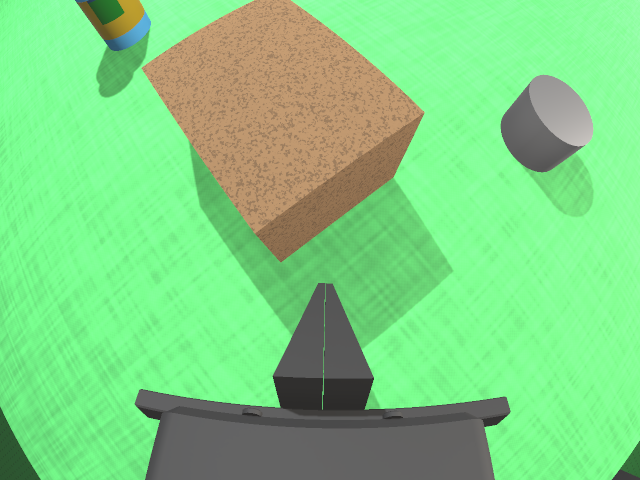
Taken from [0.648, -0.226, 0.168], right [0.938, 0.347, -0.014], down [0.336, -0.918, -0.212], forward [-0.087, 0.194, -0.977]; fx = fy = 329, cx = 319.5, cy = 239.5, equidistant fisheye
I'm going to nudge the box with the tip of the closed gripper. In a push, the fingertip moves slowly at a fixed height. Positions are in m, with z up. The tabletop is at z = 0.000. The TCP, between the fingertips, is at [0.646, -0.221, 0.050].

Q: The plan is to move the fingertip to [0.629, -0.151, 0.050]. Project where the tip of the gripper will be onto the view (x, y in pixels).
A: [344, 120]

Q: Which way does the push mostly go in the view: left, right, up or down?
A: up

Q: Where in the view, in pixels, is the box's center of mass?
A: [275, 120]

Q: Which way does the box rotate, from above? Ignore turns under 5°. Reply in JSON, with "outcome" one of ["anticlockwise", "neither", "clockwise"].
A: {"outcome": "anticlockwise"}

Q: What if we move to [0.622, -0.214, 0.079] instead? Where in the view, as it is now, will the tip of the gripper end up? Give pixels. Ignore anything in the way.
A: [251, 238]

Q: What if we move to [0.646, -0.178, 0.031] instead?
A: [358, 205]

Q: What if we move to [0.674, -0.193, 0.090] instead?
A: [461, 220]

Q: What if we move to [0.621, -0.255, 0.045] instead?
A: [230, 355]
